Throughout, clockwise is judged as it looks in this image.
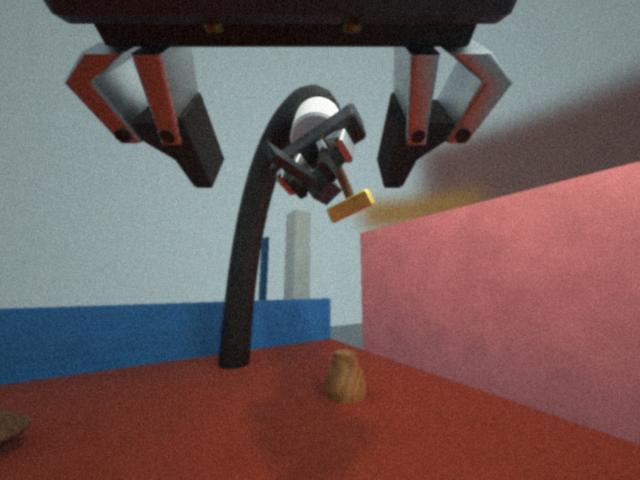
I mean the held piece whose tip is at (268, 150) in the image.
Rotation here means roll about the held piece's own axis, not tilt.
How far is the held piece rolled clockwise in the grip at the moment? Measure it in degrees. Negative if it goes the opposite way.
-19

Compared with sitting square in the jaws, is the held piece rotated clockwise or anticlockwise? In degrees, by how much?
Anticlockwise, 19 degrees
